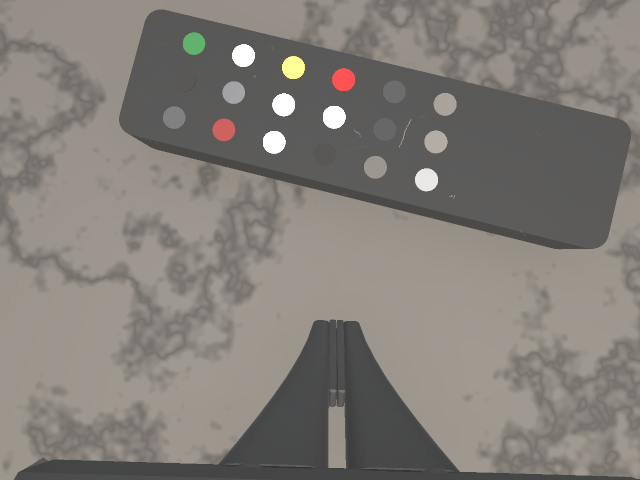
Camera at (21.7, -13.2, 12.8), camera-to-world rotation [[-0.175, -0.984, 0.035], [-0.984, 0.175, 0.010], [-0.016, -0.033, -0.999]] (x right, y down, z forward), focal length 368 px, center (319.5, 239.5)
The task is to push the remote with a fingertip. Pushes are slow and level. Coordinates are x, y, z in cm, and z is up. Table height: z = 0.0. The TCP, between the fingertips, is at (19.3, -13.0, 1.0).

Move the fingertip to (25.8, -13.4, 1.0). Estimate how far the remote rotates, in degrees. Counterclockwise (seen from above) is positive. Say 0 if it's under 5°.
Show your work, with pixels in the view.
The push goes from (336, 327) to (312, 126).
In the view, it goes mostly up.
The center of mass is at (368, 135).
The push's line passes left of the center of mass.
Pushing up, left of the center of mass, turns it clockwise.
Answer: -16
